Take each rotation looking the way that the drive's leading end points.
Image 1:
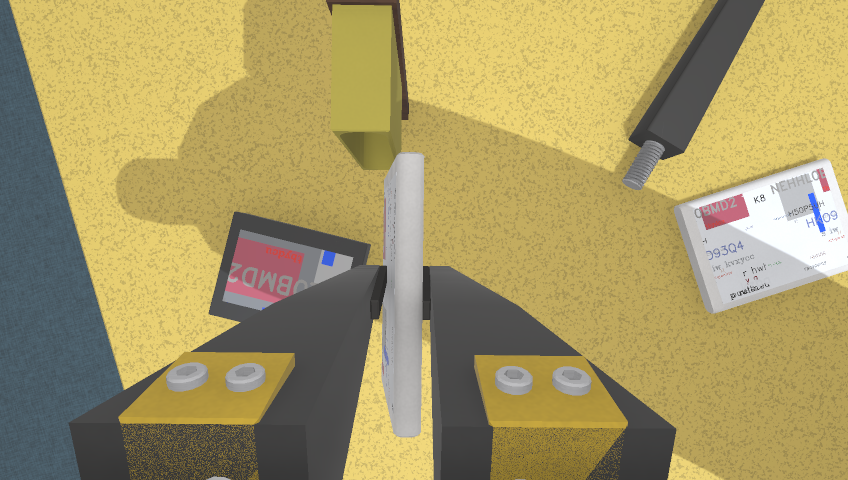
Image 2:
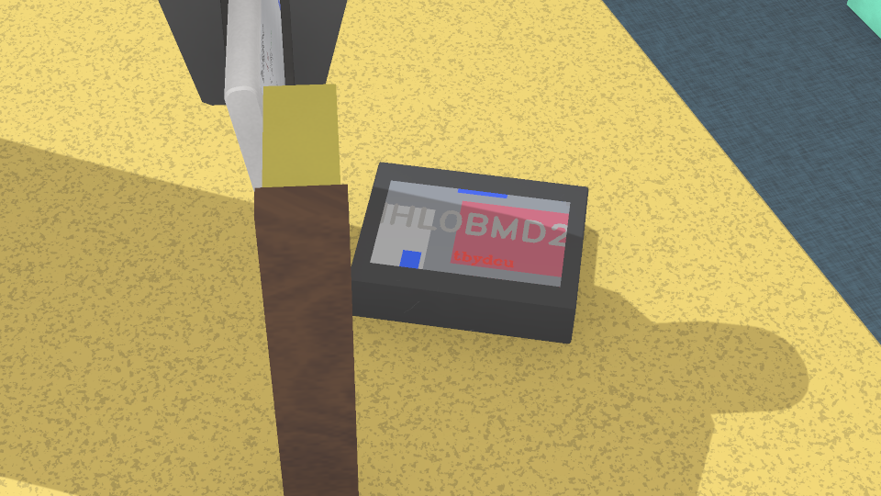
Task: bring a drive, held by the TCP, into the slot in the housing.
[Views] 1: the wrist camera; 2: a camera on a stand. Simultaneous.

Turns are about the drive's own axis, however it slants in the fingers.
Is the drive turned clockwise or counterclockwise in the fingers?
clockwise

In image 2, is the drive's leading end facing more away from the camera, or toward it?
toward

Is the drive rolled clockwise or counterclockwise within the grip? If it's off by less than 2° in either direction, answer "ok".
clockwise
